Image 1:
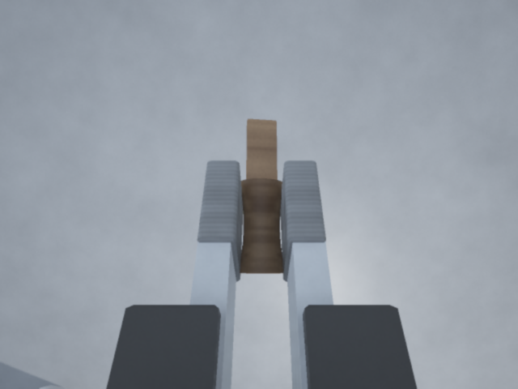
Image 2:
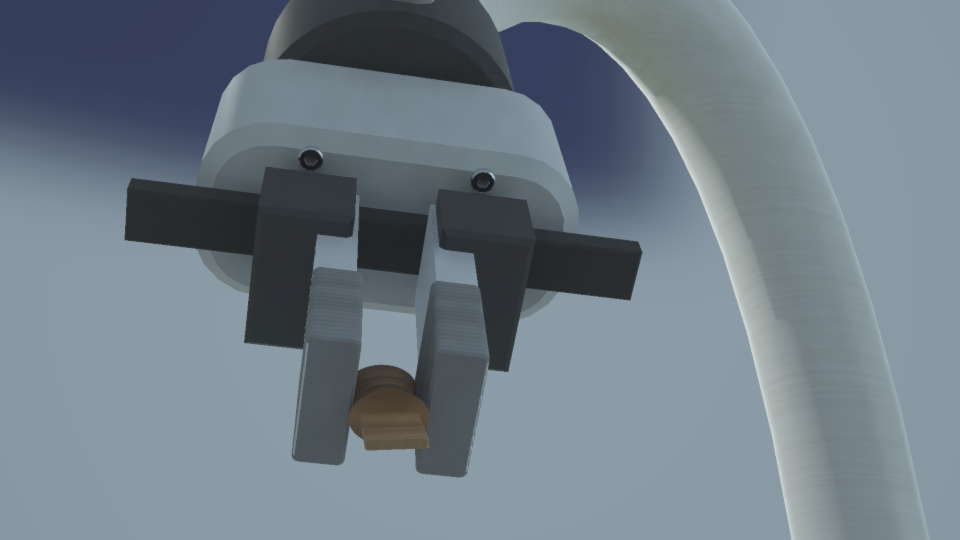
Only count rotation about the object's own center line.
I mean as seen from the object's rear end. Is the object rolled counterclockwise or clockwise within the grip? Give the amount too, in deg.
Clockwise, 8°

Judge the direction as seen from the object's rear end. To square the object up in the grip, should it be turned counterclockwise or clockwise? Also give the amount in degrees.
Counterclockwise, 8°

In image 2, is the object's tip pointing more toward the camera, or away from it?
Toward
